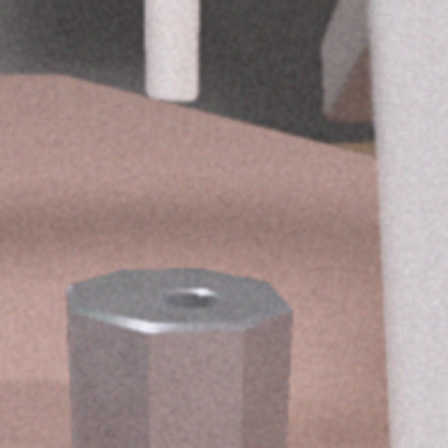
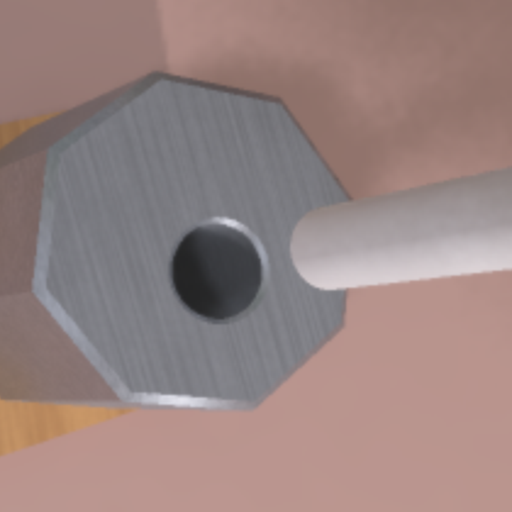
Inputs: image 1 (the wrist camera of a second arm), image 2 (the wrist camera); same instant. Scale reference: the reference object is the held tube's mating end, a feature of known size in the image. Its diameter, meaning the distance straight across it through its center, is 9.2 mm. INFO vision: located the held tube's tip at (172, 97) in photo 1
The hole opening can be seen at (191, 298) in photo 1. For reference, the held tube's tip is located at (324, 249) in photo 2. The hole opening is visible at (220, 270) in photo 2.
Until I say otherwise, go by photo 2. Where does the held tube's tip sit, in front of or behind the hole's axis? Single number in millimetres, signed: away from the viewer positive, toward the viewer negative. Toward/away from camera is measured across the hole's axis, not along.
-3.8
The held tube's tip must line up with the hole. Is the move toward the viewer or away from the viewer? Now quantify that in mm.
Away, 3.8 mm
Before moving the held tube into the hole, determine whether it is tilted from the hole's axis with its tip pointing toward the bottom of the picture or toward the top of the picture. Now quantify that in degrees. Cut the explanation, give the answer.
0°
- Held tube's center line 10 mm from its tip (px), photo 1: (172, 37)
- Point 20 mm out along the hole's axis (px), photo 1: (191, 194)
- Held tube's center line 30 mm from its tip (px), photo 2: (471, 224)
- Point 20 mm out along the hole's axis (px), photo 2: (287, 260)
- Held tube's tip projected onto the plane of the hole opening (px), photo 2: (191, 270)
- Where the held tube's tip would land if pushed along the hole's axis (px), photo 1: (172, 299)
